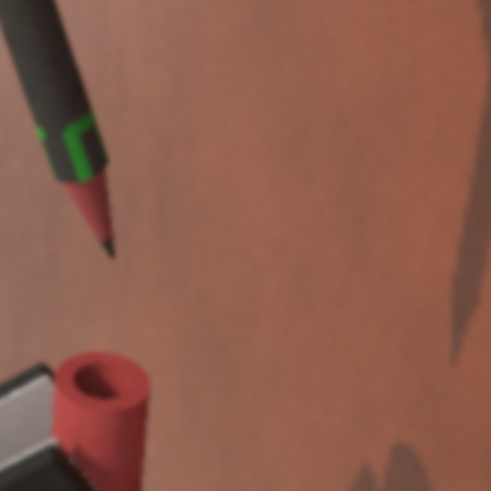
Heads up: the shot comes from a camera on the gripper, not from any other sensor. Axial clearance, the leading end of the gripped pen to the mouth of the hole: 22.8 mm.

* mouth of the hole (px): (102, 380)
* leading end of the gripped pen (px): (112, 257)
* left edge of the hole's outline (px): (72, 378)
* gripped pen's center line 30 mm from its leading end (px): (46, 67)
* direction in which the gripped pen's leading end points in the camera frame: [0.33, 0.84, 0.43]
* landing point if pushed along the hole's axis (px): (104, 394)
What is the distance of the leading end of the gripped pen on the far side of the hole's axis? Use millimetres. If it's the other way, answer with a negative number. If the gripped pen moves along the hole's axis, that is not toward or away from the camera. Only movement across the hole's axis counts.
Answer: -3.1
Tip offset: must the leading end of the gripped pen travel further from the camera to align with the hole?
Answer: yes
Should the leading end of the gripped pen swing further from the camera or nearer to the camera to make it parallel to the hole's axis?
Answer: nearer
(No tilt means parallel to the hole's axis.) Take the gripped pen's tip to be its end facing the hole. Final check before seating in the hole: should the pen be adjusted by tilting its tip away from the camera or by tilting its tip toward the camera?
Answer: It should be adjusted by tilting its tip 4° toward the camera.
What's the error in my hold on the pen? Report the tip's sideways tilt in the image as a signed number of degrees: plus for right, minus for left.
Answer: 19°
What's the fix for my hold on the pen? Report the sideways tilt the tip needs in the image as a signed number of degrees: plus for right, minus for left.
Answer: -19°
